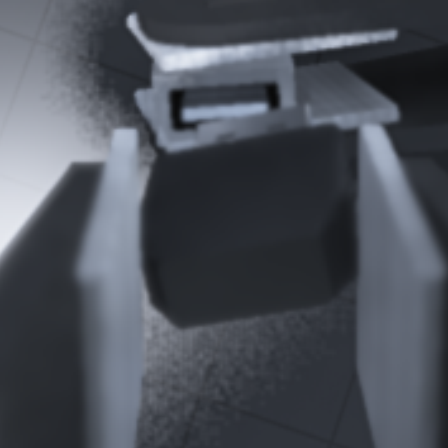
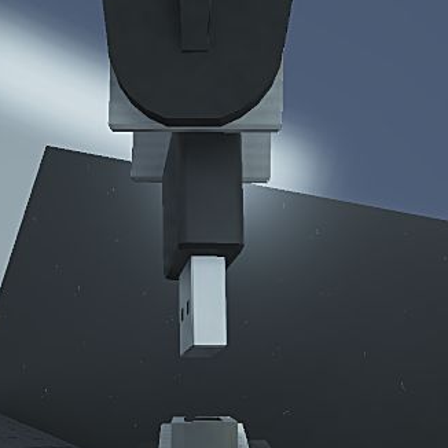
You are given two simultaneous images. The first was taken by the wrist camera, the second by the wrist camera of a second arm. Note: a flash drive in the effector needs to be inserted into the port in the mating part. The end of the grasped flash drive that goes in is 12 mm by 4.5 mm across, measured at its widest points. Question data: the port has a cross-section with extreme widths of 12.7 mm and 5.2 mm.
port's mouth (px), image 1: (225, 106)
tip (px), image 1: (256, 132)
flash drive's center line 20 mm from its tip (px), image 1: (250, 211)
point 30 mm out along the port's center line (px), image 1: (228, 215)
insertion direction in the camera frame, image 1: [-0.01, -0.25, 0.97]
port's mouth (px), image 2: (202, 419)
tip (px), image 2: (202, 352)
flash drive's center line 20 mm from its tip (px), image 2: (199, 209)
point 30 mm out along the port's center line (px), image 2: (199, 207)
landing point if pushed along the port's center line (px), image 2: (203, 420)
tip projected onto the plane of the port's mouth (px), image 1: (254, 104)
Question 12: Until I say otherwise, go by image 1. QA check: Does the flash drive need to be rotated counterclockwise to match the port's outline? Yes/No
No
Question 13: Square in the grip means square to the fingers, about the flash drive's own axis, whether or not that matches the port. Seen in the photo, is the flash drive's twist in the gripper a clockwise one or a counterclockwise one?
It's a counterclockwise twist.
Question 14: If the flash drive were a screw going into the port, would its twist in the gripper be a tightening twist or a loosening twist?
It would be a loosening twist of 12 degrees.
